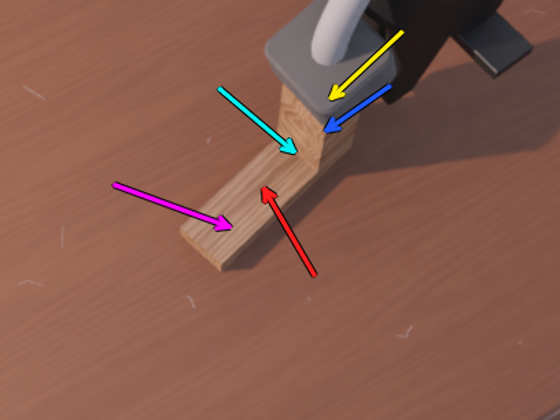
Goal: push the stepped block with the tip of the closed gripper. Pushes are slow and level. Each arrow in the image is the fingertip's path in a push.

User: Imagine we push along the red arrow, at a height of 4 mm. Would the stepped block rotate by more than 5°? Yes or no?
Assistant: Yes
